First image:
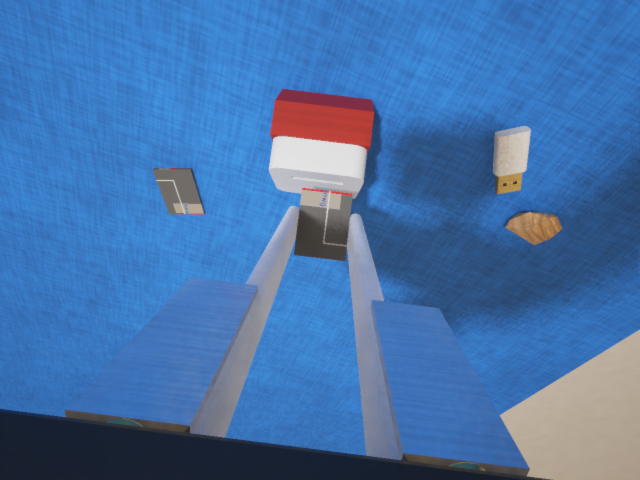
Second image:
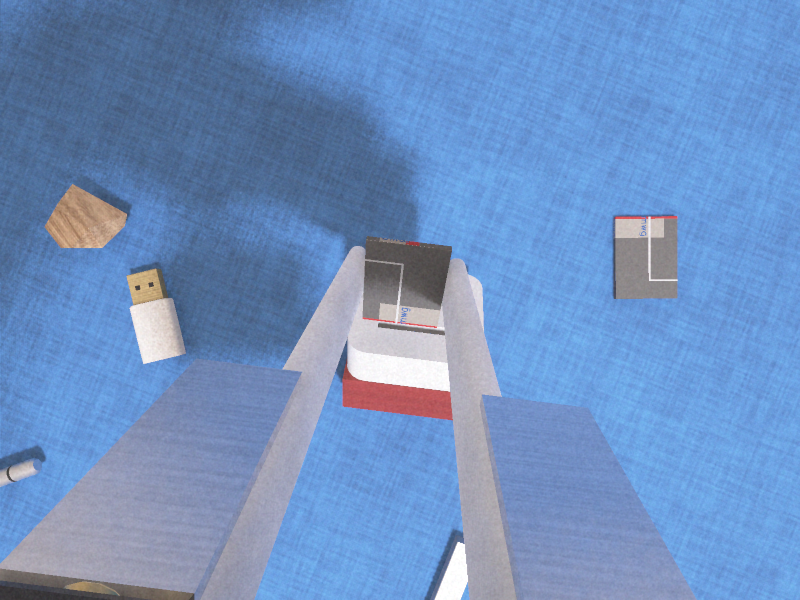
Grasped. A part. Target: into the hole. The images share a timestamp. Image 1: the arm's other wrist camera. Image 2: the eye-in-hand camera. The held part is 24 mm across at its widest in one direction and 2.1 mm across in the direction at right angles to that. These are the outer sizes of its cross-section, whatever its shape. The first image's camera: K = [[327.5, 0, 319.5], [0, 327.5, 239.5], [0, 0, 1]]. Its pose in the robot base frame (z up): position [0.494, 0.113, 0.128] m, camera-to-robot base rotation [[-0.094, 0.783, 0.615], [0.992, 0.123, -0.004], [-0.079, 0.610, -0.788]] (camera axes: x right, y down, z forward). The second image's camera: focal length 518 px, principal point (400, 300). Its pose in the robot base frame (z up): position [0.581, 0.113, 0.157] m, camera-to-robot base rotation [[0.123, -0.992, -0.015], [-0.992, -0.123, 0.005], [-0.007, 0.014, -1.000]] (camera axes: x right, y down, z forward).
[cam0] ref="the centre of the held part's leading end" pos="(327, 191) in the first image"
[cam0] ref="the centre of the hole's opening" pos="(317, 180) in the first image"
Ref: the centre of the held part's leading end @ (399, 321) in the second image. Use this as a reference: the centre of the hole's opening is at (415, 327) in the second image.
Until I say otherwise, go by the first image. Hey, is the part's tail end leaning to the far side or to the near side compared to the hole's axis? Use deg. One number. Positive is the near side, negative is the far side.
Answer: -0.5
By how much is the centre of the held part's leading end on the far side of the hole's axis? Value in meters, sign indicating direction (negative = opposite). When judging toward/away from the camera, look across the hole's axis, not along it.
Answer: -0.0031
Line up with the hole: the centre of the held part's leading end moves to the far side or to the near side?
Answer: Far side
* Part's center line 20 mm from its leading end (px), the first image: (322, 232)
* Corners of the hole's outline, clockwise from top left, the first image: (291, 176), (343, 183), (342, 184), (292, 178)
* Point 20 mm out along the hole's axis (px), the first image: (312, 221)
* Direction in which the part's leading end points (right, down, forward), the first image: [0.12, -0.99, 0.09]
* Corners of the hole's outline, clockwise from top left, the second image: (378, 320), (452, 329), (452, 335), (377, 326)
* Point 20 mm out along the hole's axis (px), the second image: (422, 284)
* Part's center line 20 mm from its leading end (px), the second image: (405, 275)
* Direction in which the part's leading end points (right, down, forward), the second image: [-0.08, 0.71, 0.70]
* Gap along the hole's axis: 0.0053 m
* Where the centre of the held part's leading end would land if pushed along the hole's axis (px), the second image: (398, 332)
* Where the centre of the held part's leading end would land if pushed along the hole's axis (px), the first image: (328, 180)
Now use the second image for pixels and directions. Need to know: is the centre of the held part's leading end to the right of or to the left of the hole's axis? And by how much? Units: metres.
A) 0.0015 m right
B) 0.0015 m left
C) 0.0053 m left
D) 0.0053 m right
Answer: C
